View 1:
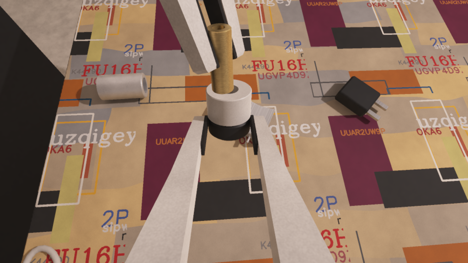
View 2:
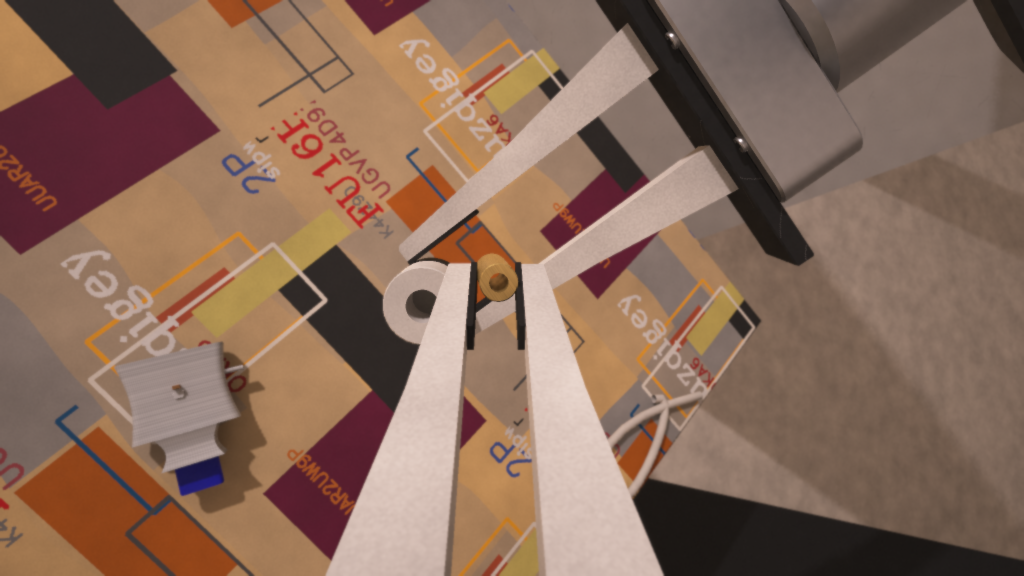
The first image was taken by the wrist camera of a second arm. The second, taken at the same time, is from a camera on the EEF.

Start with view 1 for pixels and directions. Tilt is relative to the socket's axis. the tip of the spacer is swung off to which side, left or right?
right
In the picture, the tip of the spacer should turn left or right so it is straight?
left
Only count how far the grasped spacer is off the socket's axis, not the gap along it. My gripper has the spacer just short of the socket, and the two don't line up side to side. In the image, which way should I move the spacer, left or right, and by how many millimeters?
Right, 3 mm
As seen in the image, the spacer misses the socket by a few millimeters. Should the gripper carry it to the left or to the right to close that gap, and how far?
To the right, 3 mm
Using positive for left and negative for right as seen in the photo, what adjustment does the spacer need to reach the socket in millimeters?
-3 mm
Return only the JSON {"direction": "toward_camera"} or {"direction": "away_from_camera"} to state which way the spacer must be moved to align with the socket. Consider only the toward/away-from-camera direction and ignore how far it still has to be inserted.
{"direction": "away_from_camera"}
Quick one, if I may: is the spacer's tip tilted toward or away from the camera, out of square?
Away
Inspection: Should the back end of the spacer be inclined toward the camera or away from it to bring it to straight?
The back end should be inclined 4° away from the camera.
